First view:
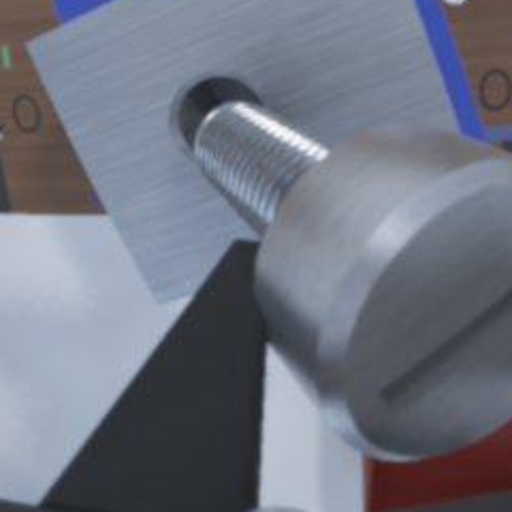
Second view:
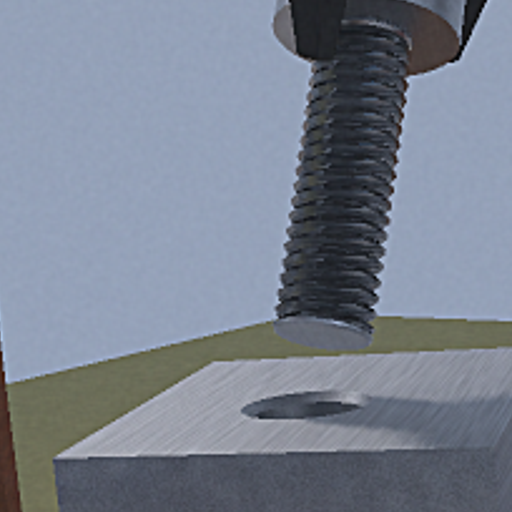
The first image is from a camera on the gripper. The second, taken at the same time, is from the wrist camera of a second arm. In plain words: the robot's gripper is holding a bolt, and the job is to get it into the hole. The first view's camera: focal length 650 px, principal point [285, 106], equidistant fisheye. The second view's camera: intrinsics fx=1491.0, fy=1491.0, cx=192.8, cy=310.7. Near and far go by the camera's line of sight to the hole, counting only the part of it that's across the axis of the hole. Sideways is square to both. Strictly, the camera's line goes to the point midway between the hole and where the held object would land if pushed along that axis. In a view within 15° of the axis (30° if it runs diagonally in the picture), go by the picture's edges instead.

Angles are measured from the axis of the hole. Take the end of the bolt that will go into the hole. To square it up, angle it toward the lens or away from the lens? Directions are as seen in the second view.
Away from the lens
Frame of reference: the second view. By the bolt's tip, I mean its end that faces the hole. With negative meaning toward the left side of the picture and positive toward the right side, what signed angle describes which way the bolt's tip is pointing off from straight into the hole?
-13°
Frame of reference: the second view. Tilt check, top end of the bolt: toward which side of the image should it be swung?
Left
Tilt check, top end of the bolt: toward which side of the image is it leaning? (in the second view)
Right
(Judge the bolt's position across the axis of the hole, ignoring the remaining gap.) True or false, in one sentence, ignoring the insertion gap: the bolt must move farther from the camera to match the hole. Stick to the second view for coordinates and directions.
False, it must not move farther from the camera.
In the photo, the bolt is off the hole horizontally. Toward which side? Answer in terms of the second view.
The right side
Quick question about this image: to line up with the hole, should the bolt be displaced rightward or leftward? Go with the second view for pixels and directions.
It should be displaced leftward.
